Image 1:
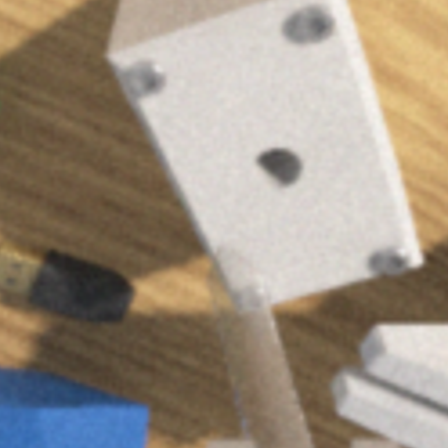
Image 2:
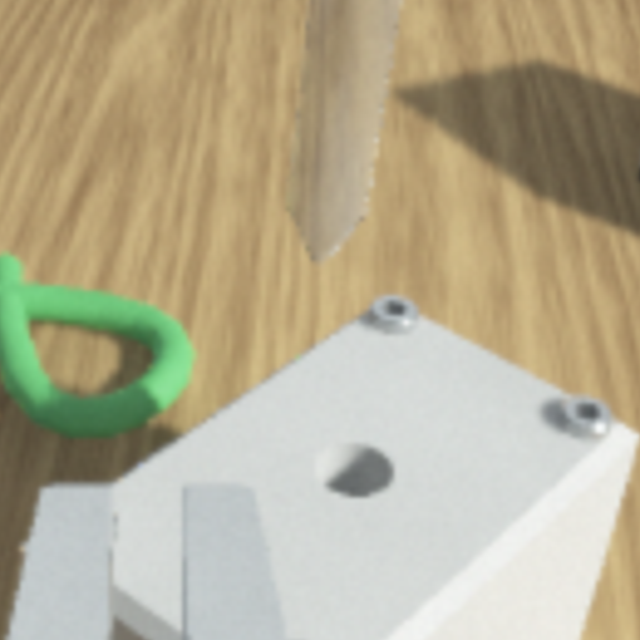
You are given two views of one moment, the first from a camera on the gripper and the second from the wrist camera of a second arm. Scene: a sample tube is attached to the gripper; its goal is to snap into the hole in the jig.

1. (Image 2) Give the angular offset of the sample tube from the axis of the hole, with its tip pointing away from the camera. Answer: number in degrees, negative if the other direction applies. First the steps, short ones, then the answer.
If it were straight, the sample tube would be seen about 57° from end-on
It's seen about 48° from end-on
Its back end leans 57 - 48 = 9° toward the camera, so its tip points away from the camera
Answer: 9
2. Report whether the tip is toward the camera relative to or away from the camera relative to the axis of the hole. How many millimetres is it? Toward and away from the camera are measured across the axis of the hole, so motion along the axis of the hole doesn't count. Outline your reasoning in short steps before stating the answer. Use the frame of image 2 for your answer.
Image 2: tip at (319, 256), hole at (354, 469)
Image 1: tip at (224, 248), hole at (277, 168)
Let g be the gap along the axis, d the offset away from image 2's camera, and s the offset to the right in image 2
s ≈ -6.0 mm
In image 2 it looks 22.8 mm out along the axis: 0.75 g + 0.66 d + 0.02 s = 22.8
In image 1 it looks 12.5 mm out along the axis: 0.55 g - 0.54 d - 0.64 s = 12.5
Solving: g = 23.6 mm, d = 8.0 mm
Answer: Away, 8.0 mm
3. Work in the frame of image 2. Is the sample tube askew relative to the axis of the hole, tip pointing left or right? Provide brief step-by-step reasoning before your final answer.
Tip at (319, 256)
30 mm back along its center line: (350, 29)
If it were straight, that would be at (333, 4)
The difference has a component of 19.2 px right
At about 10.41 px/mm, that's 19.2 / 10.41 = 1.8 mm
Its back end leans asin(1.8 / 30) = 3° that way, so its tip points left
Answer: Left
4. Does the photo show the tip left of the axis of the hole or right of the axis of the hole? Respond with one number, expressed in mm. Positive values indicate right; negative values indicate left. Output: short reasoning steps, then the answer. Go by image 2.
Tip at (319, 256), hole at (354, 469)
Gap along the axis ≈ 23.5 mm
Pushed straight in, it lands at (307, 420)
Its miss has a component of 50.9 px left
Scale that way ≈ 8.45 px/mm
Offset = 50.9 / 8.45 = 6.0 mm
Answer: -6.0
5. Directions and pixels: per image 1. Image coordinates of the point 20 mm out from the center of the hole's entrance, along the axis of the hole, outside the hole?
(283, 232)
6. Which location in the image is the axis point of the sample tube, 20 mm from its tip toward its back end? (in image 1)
(247, 332)
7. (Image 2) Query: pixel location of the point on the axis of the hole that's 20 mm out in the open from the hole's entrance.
(368, 329)
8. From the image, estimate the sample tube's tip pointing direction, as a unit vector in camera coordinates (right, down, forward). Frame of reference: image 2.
[-0.01, 0.55, 0.84]
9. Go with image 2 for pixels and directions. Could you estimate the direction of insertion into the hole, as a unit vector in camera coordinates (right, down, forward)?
[0.02, 0.68, 0.73]
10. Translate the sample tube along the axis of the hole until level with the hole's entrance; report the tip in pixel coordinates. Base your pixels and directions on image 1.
(223, 171)
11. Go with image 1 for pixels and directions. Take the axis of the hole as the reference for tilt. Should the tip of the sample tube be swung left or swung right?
It should be swung right.
